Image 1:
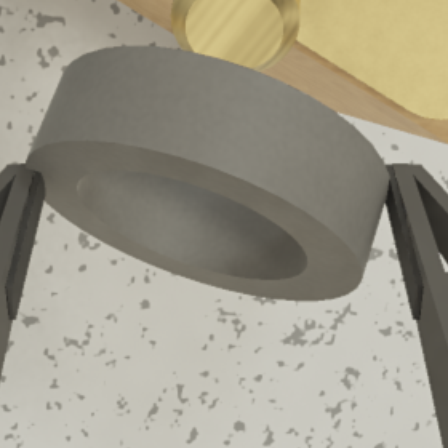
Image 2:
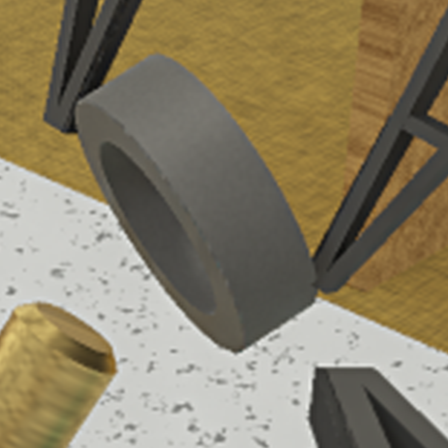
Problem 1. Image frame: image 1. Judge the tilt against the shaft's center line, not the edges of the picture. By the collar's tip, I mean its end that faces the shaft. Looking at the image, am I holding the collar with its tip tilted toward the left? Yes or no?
No

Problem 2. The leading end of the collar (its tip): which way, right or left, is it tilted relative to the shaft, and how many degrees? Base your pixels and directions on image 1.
Right, 13°

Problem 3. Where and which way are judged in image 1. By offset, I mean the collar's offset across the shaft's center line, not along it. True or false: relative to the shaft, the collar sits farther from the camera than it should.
True

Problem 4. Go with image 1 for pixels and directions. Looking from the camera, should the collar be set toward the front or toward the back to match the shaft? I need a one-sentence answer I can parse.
It should be set toward the front.

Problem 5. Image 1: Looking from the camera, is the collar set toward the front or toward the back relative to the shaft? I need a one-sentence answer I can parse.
It is set toward the back.

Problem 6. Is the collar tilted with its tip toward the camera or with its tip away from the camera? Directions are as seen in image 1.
It's tilted 30° with its tip toward the camera.

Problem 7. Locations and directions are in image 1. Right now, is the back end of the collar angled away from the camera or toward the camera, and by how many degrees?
Away from the camera, 30 degrees
